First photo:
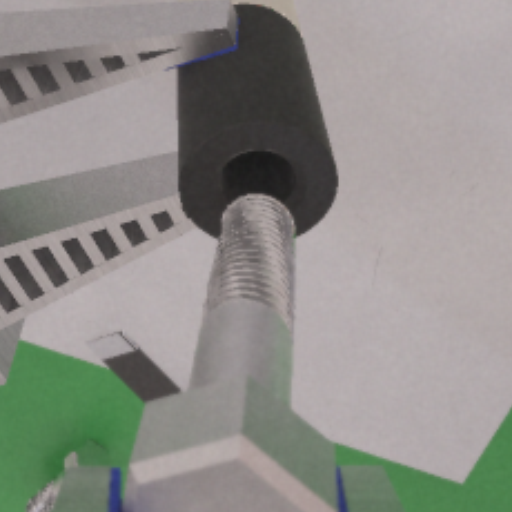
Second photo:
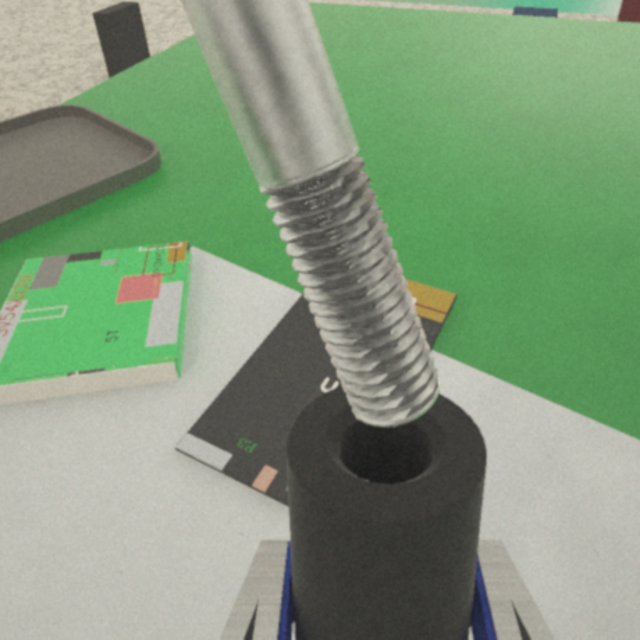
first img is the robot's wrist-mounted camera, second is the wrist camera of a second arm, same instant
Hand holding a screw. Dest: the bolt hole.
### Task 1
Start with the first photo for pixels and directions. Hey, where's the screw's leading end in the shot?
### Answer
(258, 227)

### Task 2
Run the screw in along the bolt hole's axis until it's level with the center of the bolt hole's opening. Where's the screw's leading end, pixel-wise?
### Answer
(254, 195)

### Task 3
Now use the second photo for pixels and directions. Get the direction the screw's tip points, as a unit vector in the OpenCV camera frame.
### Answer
[0.33, 0.88, 0.33]

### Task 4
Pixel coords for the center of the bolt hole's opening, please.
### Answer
(385, 437)

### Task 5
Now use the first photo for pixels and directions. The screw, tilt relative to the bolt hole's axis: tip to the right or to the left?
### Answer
right

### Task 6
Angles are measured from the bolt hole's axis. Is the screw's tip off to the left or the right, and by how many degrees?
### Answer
The right, 6°

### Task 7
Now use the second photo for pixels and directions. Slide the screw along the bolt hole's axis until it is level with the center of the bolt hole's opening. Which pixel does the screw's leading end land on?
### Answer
(395, 443)

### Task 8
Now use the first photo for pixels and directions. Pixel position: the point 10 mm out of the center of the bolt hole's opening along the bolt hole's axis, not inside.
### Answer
(264, 231)

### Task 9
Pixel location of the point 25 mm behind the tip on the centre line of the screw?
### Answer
(248, 312)

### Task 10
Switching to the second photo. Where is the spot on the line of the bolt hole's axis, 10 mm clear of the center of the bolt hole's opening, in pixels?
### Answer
(387, 373)

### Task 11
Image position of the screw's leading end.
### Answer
(396, 395)

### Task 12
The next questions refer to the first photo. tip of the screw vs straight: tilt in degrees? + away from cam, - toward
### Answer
+18°

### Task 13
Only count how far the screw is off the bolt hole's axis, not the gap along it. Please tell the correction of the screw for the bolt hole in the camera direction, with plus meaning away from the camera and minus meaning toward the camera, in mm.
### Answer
-1 mm

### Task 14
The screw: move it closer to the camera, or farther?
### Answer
Closer

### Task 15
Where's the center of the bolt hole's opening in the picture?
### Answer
(258, 187)
